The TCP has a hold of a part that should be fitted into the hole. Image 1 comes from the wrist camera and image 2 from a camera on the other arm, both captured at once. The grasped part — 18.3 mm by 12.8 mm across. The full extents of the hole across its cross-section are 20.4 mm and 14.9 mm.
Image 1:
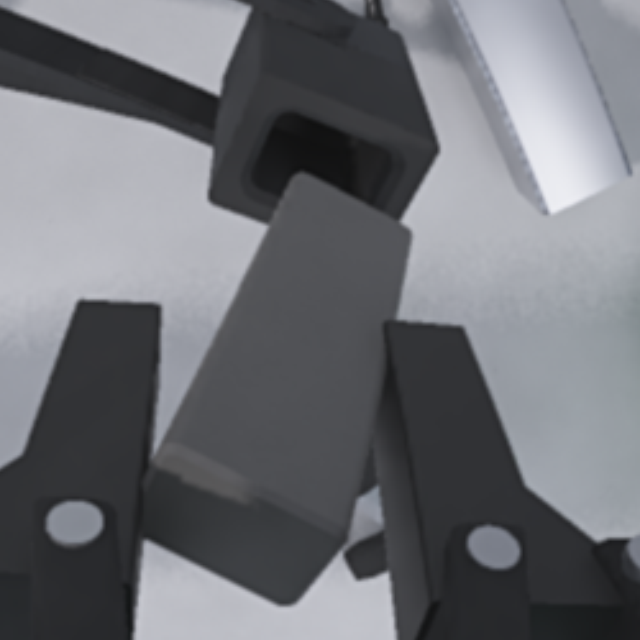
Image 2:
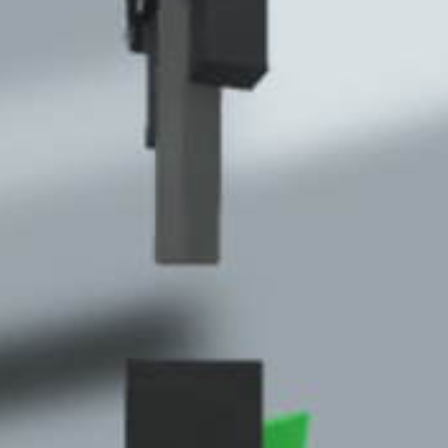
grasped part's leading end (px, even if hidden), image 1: [338, 234]
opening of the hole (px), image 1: [322, 173]
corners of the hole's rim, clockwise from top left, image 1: [280, 110], [401, 159], [360, 233], [244, 188]
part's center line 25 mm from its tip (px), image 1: [305, 327]
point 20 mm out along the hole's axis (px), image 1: [327, 239]
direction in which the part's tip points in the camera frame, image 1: [0.33, -0.60, 0.72]
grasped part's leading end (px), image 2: [188, 263]
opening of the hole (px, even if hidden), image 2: [195, 364]
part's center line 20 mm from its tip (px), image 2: [189, 165]
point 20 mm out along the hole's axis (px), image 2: [196, 265]
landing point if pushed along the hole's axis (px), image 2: [187, 364]
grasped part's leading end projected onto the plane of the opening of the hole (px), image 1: [331, 167]
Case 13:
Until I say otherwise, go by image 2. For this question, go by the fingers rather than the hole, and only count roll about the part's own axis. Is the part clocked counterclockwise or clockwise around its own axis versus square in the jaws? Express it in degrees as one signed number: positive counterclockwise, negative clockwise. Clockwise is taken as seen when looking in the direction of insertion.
-19
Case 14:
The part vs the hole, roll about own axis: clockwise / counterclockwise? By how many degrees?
1° clockwise
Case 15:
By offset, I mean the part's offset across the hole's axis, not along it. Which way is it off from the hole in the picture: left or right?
Left
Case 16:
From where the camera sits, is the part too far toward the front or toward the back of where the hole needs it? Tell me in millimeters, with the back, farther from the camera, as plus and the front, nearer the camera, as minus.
+0.9 mm
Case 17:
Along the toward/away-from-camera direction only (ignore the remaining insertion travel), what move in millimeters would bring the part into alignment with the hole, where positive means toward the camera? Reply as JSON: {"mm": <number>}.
{"mm": 0.9}
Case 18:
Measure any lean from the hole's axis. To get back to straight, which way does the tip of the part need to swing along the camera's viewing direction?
Toward the camera
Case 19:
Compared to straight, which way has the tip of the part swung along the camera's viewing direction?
Away from the camera
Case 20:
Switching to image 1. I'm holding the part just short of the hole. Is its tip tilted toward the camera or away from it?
Away from the camera.
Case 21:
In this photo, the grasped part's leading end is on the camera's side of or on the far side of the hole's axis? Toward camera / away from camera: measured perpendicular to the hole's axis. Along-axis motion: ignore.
camera's side
